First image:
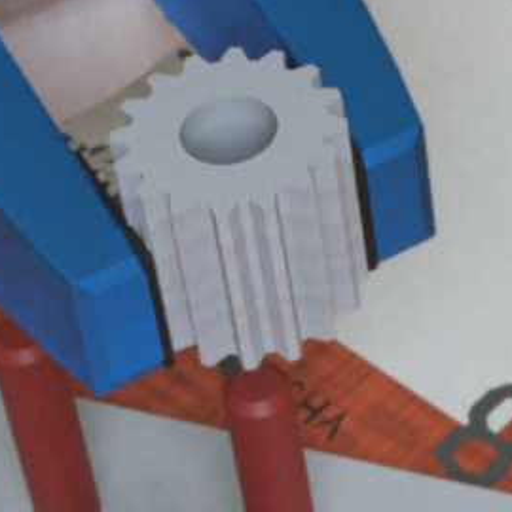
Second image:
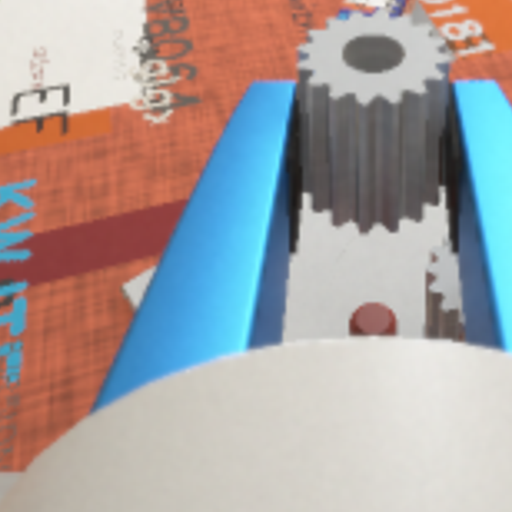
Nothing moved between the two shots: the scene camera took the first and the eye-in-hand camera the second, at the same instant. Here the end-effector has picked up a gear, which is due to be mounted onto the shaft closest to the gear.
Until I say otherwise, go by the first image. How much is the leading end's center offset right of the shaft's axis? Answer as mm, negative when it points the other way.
2
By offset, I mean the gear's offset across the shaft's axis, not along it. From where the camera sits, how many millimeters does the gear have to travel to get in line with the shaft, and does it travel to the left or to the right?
2 mm, to the left
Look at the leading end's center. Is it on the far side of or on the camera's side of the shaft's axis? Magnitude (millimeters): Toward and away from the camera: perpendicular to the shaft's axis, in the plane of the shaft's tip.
Camera's side, 6 mm
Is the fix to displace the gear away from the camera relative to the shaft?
Yes
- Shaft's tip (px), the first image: [255, 383]
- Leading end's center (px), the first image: [256, 282]
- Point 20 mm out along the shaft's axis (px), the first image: [232, 258]
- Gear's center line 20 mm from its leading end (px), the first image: [231, 144]
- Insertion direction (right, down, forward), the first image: [0.00, 0.74, 0.68]
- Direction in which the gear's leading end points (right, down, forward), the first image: [0.00, 0.74, 0.68]
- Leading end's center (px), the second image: [373, 175]
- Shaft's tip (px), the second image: [373, 318]
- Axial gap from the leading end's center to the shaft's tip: 22 mm
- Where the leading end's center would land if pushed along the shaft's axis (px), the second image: [373, 285]
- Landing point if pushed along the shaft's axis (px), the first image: [280, 419]
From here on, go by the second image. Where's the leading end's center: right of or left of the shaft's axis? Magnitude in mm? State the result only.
0 mm
